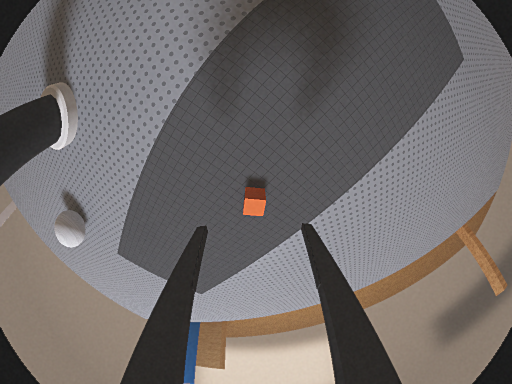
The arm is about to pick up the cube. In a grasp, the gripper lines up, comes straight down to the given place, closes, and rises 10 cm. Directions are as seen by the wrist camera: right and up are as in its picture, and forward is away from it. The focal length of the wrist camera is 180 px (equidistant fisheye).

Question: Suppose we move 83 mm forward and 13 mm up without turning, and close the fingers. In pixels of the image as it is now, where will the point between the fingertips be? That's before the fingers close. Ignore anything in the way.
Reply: (255, 200)

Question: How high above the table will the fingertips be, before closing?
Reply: 8 mm

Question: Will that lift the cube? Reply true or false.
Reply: true

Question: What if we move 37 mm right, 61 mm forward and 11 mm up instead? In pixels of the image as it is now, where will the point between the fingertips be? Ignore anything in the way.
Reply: (292, 204)

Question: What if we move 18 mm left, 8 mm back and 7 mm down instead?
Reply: (223, 242)

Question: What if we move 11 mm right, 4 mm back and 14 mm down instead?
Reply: (271, 251)

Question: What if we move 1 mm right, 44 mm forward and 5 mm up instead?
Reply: (255, 211)

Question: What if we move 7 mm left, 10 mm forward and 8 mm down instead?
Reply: (243, 236)

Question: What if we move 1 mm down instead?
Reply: (254, 229)

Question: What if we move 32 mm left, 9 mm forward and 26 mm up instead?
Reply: (208, 186)
